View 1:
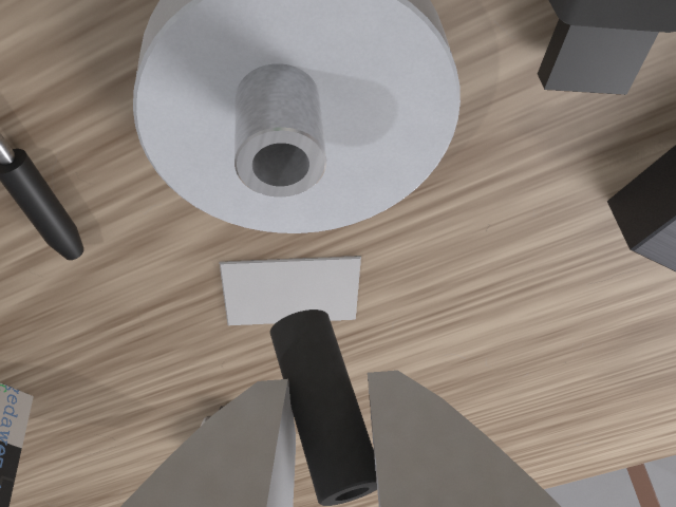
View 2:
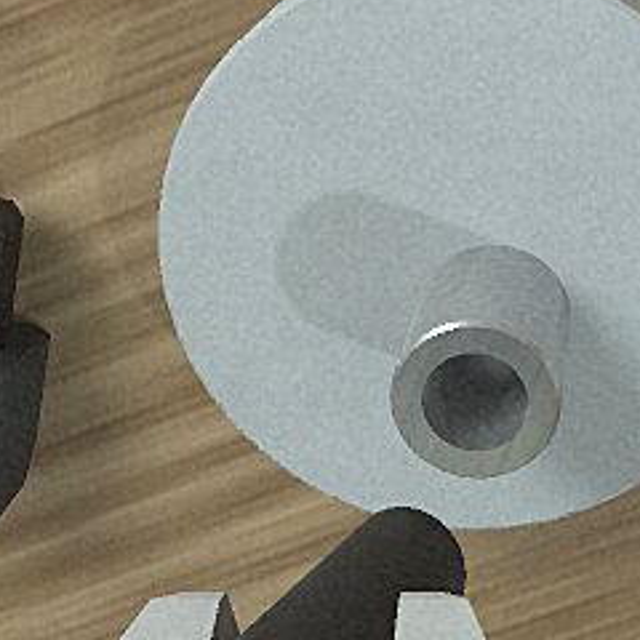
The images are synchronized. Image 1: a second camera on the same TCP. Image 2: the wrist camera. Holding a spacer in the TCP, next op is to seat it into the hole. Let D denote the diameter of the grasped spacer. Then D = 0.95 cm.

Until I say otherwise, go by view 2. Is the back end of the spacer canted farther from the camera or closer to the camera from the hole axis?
Closer
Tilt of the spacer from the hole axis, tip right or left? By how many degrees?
14 degrees right
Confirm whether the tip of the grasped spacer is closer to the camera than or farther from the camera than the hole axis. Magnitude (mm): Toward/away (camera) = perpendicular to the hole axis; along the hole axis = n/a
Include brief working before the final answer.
View 2: tip at (406, 569), hole at (475, 402)
View 1: tip at (299, 325), hole at (280, 165)
Let g be the gap along the axis, d the offset away from view 2's camera, and s the offset to the right in view 2
s ≈ -2.2 mm
In view 2 it looks 12.9 mm out along the axis: 0.48 g + 0.88 d + 0.01 s = 12.9
In view 1 it looks 24.7 mm out along the axis: 0.66 g - 0.74 d - 0.11 s = 24.7
Solving: g = 33.2 mm, d = -3.4 mm
=> 3.4 mm closer
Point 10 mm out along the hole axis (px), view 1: (282, 204)
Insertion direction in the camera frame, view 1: [-0.08, -0.75, 0.66]
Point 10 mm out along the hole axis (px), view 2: (462, 455)
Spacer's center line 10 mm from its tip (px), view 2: (354, 624)
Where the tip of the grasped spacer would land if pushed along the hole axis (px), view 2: (460, 367)
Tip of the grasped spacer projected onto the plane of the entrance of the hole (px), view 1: (290, 179)
